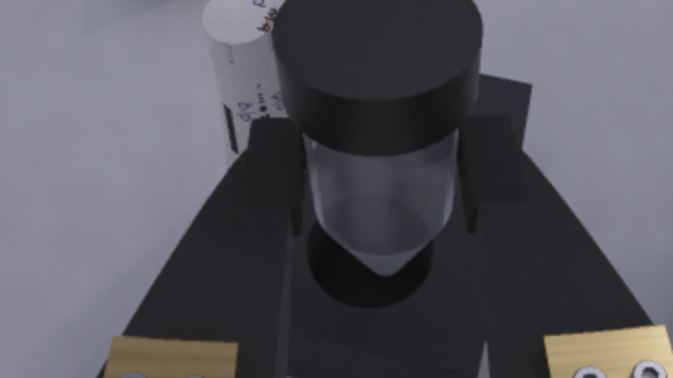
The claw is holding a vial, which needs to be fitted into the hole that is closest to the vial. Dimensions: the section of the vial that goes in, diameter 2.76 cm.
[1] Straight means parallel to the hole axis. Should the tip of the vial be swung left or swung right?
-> It should be swung left.
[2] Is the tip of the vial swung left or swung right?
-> It's swung right.
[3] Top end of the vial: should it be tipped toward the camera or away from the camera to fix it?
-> toward
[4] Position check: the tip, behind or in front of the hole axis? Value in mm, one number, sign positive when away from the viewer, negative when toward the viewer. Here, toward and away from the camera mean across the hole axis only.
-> -4.0
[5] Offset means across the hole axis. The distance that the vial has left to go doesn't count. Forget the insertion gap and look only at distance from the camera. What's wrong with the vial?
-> Too close to the camera.
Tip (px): [385, 262]
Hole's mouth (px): [369, 249]
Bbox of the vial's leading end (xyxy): [370, 250, 400, 275]
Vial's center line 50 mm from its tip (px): [380, 109]
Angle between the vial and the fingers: 85°
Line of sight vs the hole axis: 24°
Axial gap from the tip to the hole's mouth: 1.7 mm
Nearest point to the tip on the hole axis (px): [369, 246]
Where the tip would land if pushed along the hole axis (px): [385, 265]
